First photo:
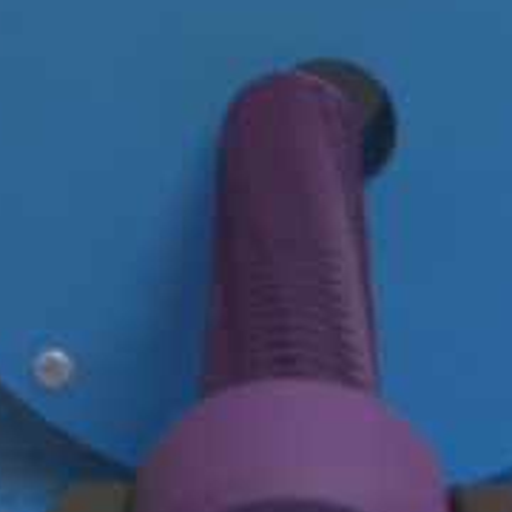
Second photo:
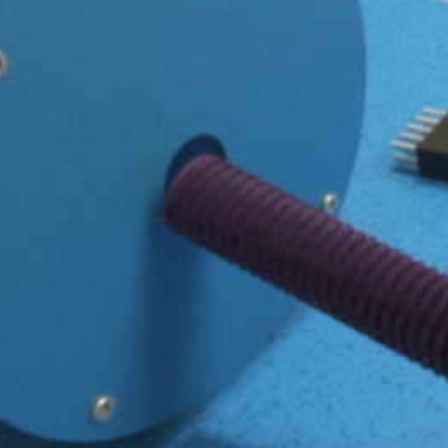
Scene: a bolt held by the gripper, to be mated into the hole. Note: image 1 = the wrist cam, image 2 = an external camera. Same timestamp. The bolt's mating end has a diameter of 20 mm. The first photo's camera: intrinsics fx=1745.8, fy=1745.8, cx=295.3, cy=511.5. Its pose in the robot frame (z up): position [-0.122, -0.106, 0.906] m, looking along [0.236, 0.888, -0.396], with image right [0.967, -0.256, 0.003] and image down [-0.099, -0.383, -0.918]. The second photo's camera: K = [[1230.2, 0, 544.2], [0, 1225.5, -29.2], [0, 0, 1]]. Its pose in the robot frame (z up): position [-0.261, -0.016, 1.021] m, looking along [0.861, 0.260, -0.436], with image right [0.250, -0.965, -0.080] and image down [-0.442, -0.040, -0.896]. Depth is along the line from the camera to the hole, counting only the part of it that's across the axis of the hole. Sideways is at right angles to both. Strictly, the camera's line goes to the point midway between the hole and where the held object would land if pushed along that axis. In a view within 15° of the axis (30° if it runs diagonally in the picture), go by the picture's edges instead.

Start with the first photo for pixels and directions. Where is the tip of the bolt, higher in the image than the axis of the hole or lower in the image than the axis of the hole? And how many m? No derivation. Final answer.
0.000 m
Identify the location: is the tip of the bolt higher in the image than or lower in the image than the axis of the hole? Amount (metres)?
0.000 m
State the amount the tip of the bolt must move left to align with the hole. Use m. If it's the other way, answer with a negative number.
-0.005
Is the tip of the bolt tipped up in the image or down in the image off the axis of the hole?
Up
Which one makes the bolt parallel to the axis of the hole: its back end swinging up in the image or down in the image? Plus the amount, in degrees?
Up, 12°
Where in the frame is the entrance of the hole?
(326, 129)
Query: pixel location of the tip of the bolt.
(288, 133)
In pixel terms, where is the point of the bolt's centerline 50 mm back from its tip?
(289, 305)
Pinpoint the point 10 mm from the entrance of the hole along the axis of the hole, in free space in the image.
(327, 143)
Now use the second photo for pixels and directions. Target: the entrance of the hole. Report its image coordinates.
(196, 176)
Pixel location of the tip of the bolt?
(191, 192)
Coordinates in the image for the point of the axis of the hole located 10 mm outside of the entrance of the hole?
(228, 186)
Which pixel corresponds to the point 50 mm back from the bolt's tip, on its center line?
(367, 284)
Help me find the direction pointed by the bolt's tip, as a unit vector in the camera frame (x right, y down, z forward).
[-0.87, -0.34, 0.36]
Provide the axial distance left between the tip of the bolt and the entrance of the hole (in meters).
0.004 m
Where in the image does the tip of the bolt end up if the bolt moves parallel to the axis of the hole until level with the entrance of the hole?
(180, 188)
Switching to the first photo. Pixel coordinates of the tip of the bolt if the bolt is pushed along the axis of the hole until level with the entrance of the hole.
(288, 128)
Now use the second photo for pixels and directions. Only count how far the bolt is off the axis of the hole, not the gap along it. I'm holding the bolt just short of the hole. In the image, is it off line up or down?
down
